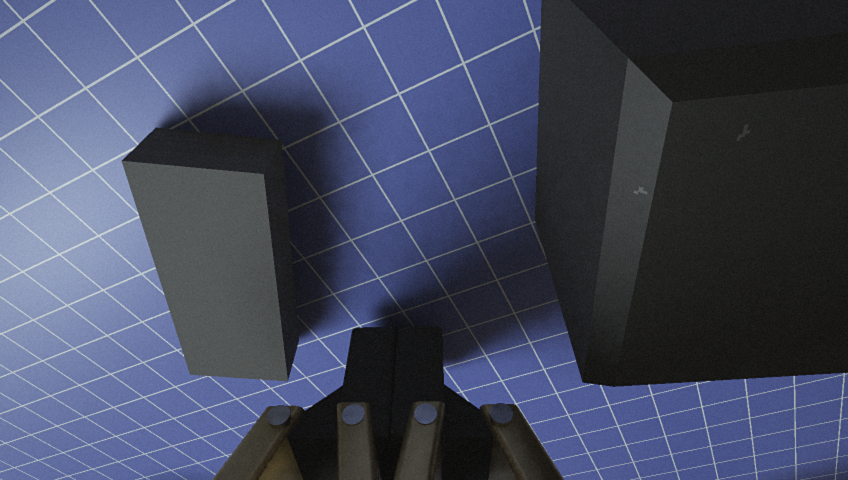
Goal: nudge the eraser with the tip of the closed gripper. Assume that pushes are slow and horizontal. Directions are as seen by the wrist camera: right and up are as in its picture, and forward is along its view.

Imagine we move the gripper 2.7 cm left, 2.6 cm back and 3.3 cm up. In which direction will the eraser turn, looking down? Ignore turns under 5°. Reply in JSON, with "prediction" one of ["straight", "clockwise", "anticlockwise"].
{"prediction": "anticlockwise"}
